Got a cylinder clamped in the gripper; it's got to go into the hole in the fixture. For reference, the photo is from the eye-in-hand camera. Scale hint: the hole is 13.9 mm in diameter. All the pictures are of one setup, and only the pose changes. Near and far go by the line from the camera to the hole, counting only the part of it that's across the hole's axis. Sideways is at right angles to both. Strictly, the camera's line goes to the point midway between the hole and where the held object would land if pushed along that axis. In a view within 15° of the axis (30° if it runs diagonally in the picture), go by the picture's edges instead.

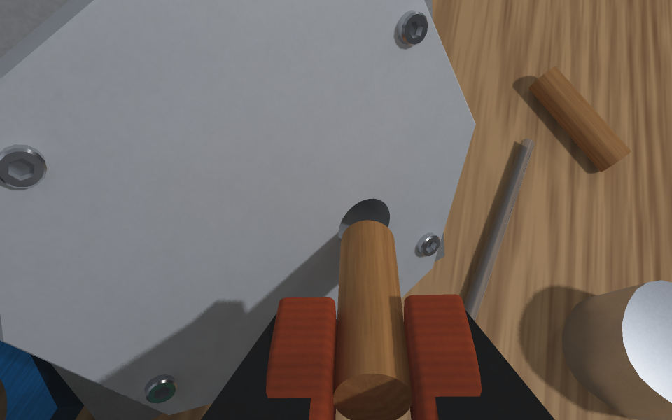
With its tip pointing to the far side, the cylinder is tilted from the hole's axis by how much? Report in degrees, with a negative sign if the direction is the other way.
20
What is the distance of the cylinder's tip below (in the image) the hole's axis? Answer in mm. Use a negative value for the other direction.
2.3
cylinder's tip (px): [367, 242]
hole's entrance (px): [364, 226]
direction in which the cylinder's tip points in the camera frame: [0.04, -0.53, 0.85]

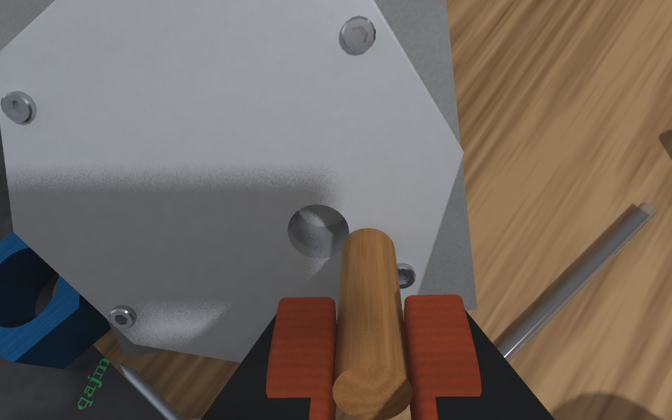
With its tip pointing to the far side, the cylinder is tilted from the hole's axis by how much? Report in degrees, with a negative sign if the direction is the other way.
0
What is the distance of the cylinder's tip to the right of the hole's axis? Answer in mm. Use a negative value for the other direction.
11.5
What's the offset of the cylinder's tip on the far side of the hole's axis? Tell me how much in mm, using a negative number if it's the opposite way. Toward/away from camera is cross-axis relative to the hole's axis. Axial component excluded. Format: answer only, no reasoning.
3.6
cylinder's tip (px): [368, 251]
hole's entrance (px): [318, 232]
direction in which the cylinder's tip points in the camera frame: [0.05, -0.44, 0.90]

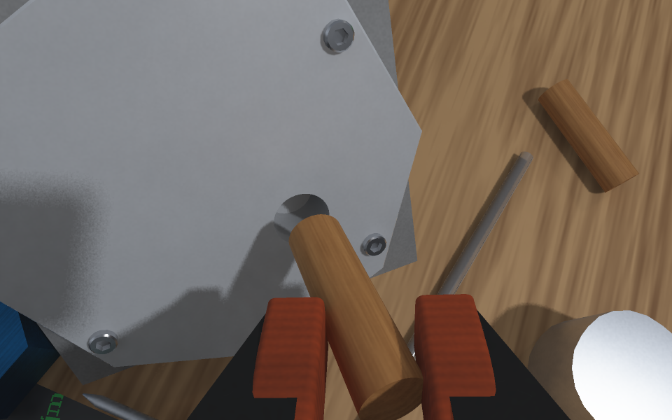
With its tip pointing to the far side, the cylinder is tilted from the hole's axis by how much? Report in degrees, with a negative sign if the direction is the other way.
-8
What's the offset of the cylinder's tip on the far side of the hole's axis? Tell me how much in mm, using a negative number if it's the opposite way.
-2.6
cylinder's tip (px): [315, 236]
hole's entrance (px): [302, 219]
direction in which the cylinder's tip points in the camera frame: [-0.33, -0.59, 0.74]

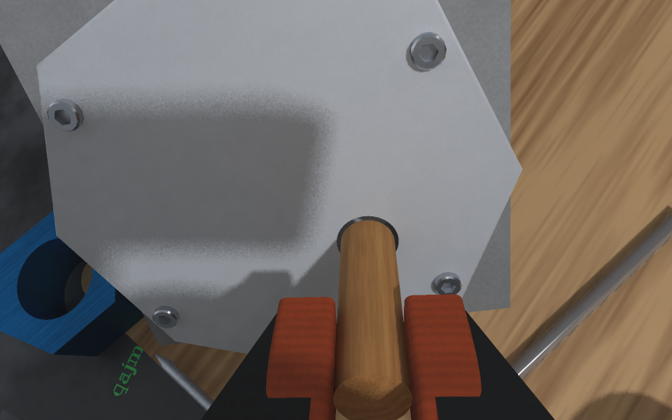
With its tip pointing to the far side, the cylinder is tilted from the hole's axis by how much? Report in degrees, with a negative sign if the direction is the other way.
0
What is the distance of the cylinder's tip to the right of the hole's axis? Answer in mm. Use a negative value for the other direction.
0.0
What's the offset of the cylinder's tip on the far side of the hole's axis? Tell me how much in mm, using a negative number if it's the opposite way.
0.0
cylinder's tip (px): [367, 242]
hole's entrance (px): [367, 242]
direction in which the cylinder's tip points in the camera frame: [0.04, -0.53, 0.85]

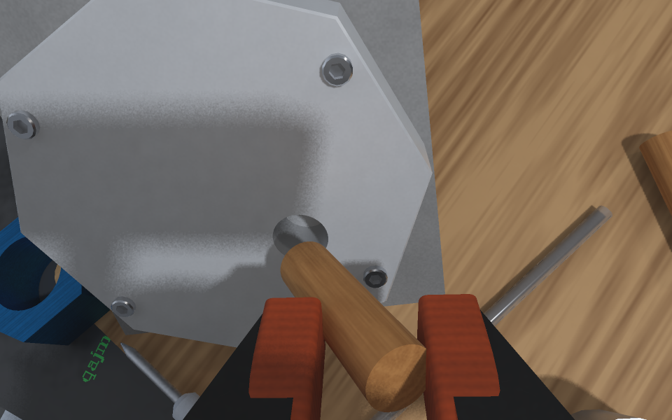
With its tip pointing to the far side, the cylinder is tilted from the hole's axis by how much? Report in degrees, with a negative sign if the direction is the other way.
16
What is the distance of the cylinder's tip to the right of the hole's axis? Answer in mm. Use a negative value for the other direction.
2.3
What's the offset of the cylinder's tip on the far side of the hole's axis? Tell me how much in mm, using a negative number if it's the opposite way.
-1.8
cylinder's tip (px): [305, 266]
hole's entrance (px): [300, 238]
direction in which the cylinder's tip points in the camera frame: [-0.40, -0.32, 0.86]
